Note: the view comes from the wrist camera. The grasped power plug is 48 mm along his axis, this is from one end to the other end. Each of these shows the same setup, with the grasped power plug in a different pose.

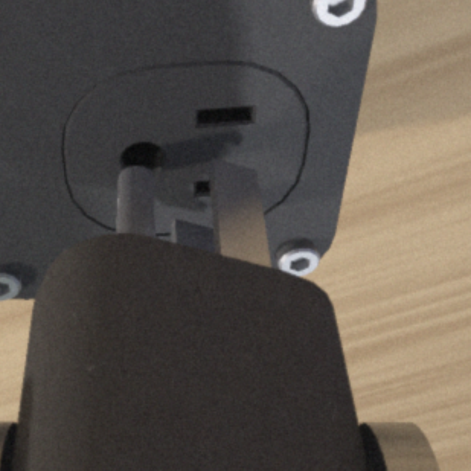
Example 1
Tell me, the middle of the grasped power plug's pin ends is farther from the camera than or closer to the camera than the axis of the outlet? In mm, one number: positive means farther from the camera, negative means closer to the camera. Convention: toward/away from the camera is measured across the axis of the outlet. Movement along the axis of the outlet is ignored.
2.8

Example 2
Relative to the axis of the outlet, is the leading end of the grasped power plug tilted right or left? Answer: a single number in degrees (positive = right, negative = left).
6

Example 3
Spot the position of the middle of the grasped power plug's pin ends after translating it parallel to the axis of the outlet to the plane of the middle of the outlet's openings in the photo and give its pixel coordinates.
(174, 173)

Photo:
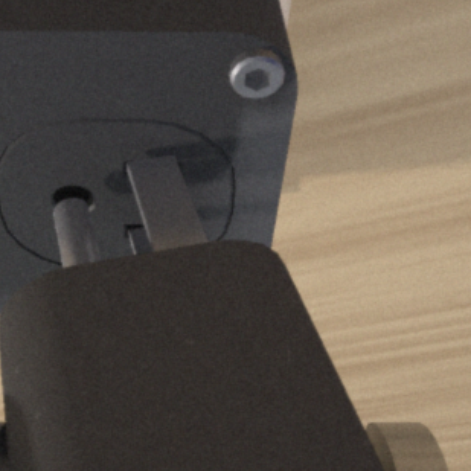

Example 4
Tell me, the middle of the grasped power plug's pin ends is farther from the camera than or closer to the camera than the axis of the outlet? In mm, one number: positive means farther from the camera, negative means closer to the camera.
-2.4

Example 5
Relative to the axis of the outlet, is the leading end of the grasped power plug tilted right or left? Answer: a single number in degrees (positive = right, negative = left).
-13

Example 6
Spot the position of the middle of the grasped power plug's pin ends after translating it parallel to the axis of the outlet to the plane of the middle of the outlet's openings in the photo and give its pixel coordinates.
(114, 189)

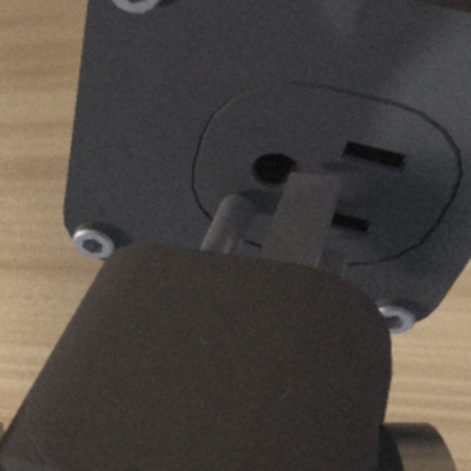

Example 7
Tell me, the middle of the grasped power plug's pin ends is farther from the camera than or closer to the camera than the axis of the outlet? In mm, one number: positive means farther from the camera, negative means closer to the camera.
3.6

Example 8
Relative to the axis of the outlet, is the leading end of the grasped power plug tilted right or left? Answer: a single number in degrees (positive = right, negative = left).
11

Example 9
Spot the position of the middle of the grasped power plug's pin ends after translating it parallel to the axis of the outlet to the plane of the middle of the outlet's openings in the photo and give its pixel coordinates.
(282, 198)

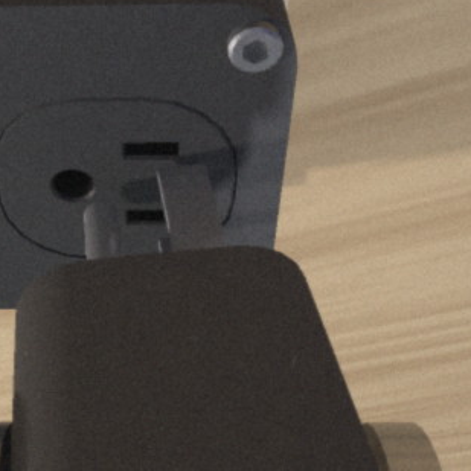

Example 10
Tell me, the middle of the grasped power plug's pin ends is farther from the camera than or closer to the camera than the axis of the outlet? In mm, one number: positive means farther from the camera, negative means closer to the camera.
2.2

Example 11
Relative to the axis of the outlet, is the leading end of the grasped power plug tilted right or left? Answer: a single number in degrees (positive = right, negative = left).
-7

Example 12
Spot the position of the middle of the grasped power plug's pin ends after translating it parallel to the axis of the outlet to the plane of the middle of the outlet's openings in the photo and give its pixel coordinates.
(143, 197)

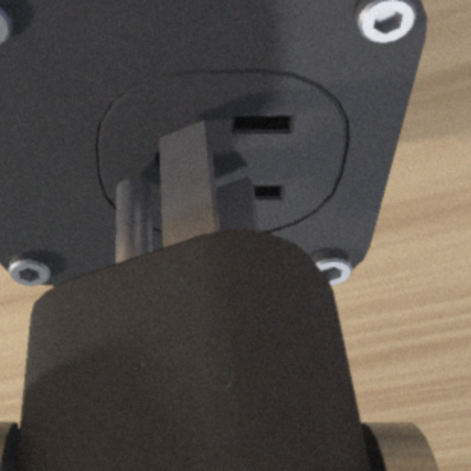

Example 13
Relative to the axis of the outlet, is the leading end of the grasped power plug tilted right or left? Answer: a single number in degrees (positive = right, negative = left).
-1

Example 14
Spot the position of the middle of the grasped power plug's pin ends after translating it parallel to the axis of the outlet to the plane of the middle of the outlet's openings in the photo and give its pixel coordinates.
(172, 160)

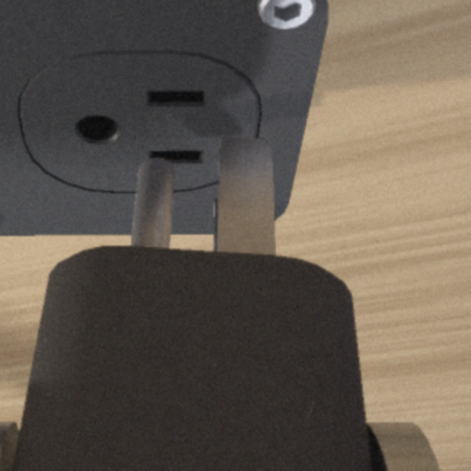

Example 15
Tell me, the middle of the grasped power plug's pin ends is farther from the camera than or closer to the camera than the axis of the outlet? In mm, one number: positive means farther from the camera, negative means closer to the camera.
-0.8

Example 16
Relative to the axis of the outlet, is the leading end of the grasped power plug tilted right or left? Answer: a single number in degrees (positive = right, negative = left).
5

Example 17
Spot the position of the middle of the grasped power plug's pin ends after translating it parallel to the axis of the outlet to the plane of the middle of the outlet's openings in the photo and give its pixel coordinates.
(199, 124)

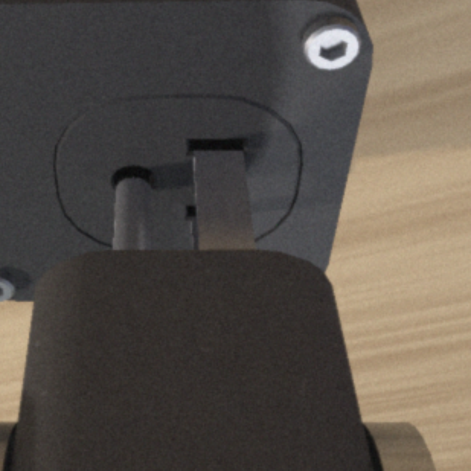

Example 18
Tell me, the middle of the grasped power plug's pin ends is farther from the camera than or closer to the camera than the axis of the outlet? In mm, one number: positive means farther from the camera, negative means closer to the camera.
0.0

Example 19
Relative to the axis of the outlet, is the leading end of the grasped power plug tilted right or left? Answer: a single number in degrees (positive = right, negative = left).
0

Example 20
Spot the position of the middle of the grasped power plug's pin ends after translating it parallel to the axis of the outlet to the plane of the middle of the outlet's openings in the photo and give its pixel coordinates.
(177, 181)

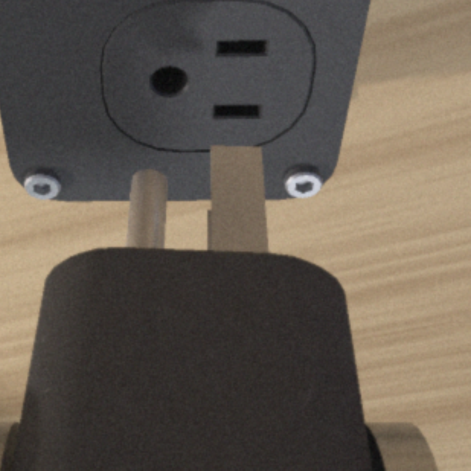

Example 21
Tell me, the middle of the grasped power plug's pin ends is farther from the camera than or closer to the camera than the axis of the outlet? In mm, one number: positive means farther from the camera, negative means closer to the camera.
-1.7

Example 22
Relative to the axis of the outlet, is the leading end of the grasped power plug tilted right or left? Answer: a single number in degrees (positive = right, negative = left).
3

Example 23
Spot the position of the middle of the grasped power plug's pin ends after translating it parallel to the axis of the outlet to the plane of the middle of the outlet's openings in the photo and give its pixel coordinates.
(187, 74)
